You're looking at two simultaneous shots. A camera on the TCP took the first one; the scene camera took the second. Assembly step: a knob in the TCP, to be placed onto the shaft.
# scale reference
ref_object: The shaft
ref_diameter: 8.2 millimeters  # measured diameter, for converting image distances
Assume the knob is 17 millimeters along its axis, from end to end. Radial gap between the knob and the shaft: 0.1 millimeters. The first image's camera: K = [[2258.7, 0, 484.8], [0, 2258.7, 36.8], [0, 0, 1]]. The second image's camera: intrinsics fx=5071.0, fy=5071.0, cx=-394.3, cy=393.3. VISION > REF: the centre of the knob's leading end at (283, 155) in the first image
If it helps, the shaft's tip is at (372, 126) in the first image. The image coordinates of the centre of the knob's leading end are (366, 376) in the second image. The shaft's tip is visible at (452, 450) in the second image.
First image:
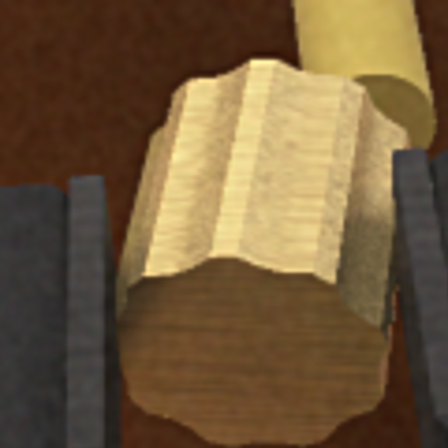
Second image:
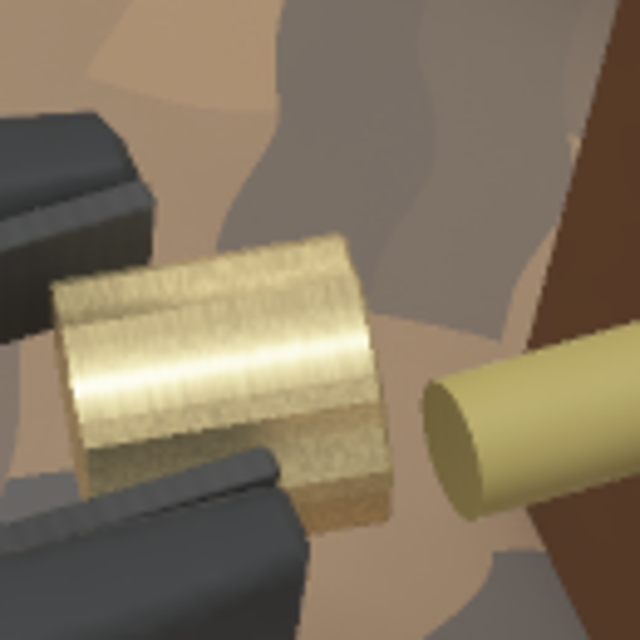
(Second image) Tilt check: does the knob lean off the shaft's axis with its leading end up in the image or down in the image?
down

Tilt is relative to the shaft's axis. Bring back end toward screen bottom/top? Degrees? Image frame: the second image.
Toward screen bottom, 6°

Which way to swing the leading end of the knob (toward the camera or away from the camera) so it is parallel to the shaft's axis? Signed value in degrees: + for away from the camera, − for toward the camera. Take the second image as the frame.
11

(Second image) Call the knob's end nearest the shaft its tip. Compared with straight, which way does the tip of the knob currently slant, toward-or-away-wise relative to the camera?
Toward the camera

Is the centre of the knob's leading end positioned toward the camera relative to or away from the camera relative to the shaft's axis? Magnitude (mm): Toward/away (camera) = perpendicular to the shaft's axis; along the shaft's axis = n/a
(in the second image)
away, 2 mm

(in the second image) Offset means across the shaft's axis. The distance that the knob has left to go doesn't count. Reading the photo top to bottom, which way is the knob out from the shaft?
Toward the top

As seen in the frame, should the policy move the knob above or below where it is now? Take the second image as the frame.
Below
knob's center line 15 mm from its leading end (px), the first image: (251, 334)
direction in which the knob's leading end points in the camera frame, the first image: [0.06, -0.65, 0.76]
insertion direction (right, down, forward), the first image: [-0.13, -0.55, 0.82]
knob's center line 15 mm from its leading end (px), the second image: (103, 420)
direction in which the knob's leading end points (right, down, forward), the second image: [0.98, -0.17, -0.04]
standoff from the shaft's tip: 3 mm
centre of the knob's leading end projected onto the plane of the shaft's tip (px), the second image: (412, 363)
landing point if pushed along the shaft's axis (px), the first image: (281, 129)
